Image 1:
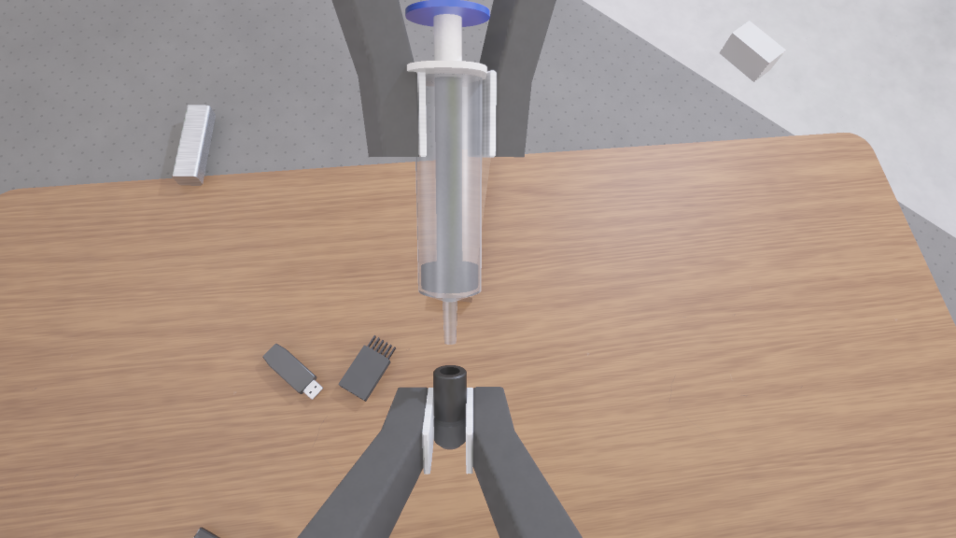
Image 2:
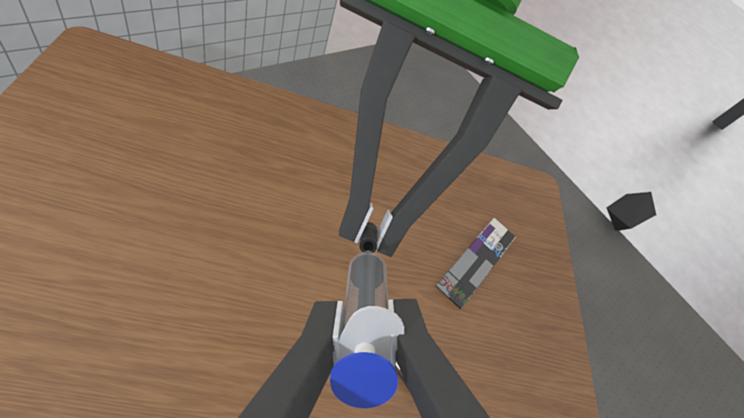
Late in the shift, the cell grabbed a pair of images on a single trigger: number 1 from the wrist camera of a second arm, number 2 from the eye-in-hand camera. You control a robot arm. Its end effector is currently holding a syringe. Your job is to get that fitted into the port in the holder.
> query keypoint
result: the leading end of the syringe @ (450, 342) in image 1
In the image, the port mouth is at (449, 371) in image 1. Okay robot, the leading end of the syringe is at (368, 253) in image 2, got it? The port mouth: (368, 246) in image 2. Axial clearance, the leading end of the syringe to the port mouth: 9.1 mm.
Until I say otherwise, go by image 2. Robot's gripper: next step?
It's lined up and straight, so slide it straight in.
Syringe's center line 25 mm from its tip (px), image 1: (449, 259)
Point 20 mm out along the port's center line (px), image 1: (449, 306)
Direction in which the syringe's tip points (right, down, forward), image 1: [0.00, 0.98, 0.21]
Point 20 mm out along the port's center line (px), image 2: (367, 264)
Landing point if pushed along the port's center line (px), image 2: (368, 245)
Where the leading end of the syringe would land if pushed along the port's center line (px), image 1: (450, 371)
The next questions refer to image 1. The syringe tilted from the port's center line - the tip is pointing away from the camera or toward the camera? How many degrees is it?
0 deg
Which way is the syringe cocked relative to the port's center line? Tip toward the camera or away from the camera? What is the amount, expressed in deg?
0 deg
